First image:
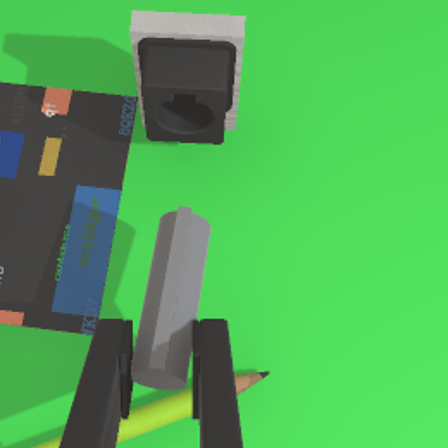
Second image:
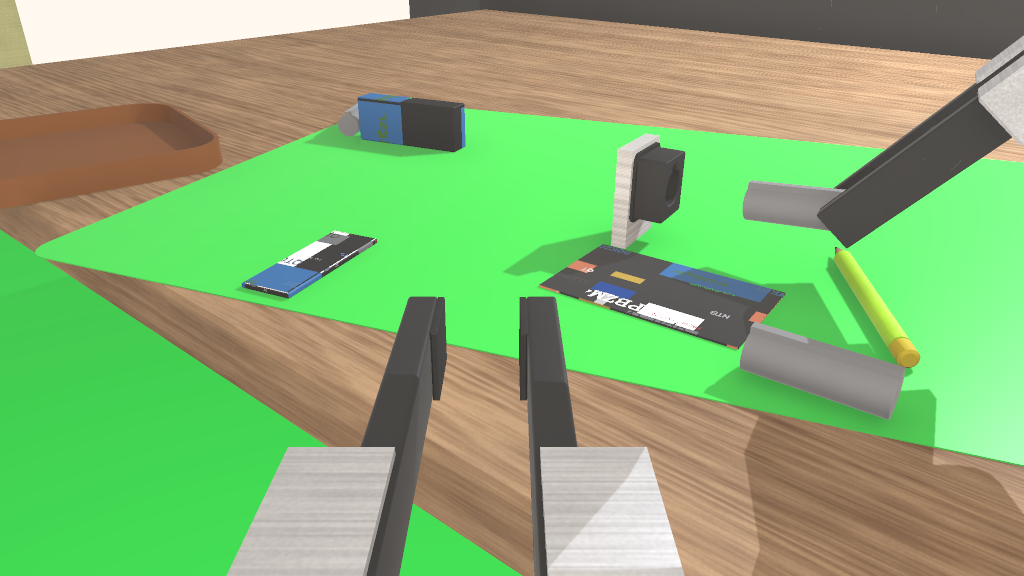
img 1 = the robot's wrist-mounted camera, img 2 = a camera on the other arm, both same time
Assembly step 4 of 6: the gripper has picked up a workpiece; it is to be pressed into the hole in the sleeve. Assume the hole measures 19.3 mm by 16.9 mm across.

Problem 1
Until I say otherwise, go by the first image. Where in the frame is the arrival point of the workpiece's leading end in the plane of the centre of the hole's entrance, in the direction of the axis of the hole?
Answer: (192, 120)
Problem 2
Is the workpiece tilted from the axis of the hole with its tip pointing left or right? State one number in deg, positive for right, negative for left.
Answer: 5
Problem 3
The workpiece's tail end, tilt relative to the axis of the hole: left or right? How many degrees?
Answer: Left, 5°
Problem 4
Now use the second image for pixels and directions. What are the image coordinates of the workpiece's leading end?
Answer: (748, 202)
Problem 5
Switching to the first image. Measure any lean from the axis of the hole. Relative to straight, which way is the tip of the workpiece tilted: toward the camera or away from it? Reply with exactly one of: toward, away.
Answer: away
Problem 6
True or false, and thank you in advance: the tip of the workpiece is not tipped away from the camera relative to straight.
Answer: False
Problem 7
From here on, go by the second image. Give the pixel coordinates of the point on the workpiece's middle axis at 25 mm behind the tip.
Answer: (807, 209)
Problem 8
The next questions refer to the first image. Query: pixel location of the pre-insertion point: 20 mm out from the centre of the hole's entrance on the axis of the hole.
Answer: (179, 177)
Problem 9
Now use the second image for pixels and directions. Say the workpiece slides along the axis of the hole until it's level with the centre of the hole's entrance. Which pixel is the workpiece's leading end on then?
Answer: (674, 189)
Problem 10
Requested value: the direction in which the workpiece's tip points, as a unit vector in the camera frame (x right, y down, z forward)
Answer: [-0.80, -0.18, 0.58]
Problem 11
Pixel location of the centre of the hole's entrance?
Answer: (673, 187)
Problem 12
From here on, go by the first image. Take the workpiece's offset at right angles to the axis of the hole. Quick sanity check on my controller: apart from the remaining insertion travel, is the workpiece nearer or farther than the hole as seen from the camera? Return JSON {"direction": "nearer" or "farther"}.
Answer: {"direction": "farther"}
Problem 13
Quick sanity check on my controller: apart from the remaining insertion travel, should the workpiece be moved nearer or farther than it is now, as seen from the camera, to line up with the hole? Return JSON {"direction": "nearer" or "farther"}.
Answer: {"direction": "nearer"}
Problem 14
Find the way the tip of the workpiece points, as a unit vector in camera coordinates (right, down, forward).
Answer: [0.15, -0.91, 0.40]
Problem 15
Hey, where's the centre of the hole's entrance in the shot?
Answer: (184, 117)
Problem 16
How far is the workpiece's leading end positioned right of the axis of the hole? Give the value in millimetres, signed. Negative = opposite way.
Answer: 2.6
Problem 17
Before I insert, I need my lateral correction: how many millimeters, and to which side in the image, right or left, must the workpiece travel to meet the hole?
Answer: 2.6 mm, left
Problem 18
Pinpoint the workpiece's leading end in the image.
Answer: (185, 225)
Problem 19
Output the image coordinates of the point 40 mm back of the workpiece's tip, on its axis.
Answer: (161, 357)
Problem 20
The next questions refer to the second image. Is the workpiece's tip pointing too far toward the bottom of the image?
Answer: Yes
